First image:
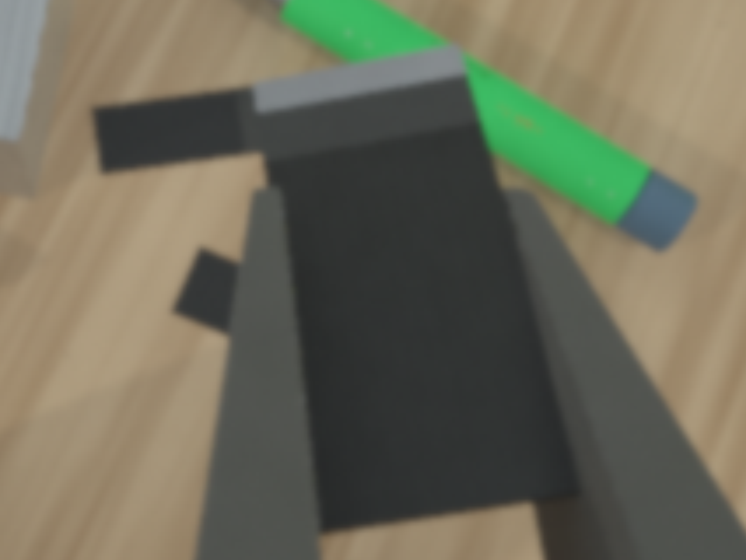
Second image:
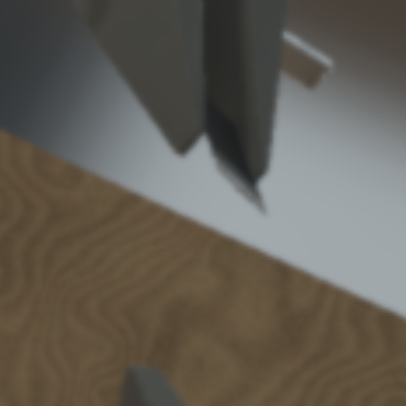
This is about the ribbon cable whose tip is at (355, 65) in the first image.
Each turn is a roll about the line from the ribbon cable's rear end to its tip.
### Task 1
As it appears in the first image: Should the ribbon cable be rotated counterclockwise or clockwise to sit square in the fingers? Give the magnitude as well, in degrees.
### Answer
clockwise, 12°
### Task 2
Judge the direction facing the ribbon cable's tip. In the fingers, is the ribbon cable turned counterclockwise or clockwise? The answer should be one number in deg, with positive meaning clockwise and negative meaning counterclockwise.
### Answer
+12
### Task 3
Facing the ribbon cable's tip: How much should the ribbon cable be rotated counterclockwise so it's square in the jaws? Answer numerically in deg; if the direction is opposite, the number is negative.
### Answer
+12
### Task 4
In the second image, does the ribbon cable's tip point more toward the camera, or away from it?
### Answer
toward
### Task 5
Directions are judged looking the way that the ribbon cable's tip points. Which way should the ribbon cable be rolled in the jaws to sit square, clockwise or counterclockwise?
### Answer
clockwise
